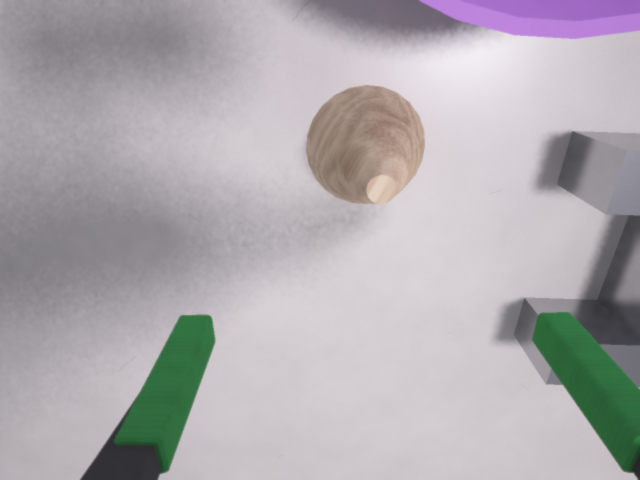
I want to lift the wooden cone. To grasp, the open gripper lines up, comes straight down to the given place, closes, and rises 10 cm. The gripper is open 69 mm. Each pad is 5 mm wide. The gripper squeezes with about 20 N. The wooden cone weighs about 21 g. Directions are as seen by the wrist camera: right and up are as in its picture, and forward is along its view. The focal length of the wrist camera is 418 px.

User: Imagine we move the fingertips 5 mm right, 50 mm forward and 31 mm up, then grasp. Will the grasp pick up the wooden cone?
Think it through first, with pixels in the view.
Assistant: Open fingertips: (265, 204) and (470, 202)
Their height above the table: 31 mm
Way in: clear.
The fingers overlap it by 7 mm from their tips.
They only catch its edge, so the first finger pushes it aside.
Answer: No
